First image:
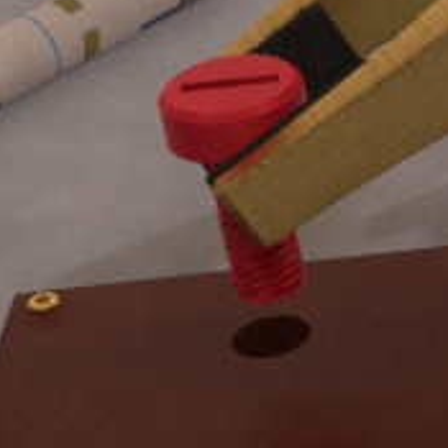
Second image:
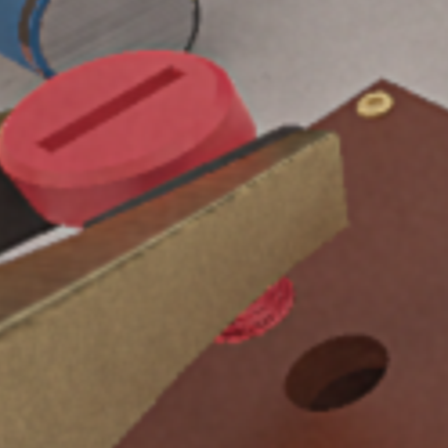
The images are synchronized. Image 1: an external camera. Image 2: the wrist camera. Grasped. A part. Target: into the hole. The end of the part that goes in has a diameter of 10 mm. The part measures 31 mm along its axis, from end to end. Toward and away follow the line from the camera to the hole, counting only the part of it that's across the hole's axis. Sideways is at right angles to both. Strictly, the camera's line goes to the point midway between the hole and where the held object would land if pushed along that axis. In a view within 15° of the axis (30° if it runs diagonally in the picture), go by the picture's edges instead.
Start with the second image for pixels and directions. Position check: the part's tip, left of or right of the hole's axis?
Left

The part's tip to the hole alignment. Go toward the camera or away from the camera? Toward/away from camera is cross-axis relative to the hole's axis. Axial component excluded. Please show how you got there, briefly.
The second image: leading end at (247, 308), hole at (337, 371)
The first image: leading end at (270, 285), hole at (270, 336)
Let g be the gap along the axis, d the offset away from the second image's camera, and s the offset to the right in the second image
s ≈ -4.1 mm
In the second image it looks 11.0 mm out along the axis: 0.67 g + 0.74 d + 0.01 s = 11.0
In the first image it looks 6.8 mm out along the axis: 0.86 g - 0.44 d + 0.26 s = 6.8
Solving: g = 11.5 mm, d = 4.5 mm
Final answer: Toward
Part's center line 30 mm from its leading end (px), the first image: (231, 91)
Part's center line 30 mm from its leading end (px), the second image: (119, 117)
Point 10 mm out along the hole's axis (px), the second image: (306, 321)
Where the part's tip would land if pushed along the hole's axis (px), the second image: (286, 367)
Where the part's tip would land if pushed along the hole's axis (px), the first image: (284, 355)
